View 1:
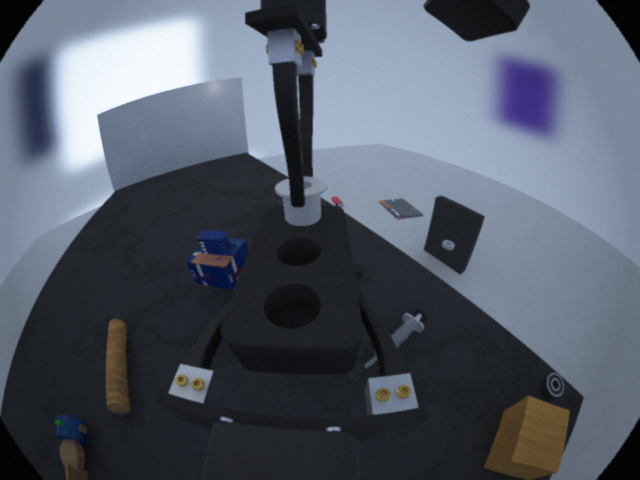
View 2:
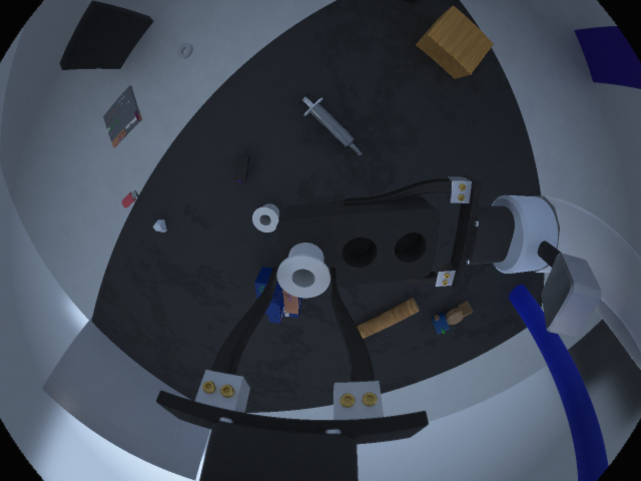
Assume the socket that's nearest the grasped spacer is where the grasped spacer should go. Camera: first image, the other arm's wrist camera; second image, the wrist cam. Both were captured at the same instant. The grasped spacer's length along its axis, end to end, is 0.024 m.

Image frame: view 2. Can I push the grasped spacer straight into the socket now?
Yes. It's lined up and straight, so slide it straight in.
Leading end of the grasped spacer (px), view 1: (303, 216)
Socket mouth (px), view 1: (303, 217)
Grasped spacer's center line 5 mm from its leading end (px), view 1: (302, 210)
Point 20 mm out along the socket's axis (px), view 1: (301, 191)
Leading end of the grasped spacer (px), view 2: (306, 257)
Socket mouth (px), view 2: (306, 257)
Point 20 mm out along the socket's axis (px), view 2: (304, 274)
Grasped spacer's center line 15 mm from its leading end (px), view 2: (304, 270)
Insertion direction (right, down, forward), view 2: [0.02, -0.49, 0.87]
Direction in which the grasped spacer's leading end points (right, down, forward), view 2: [0.02, -0.49, 0.87]
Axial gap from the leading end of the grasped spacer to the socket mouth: 0 mm
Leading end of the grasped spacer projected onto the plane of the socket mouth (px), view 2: (306, 257)
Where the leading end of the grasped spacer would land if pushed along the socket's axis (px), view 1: (303, 217)
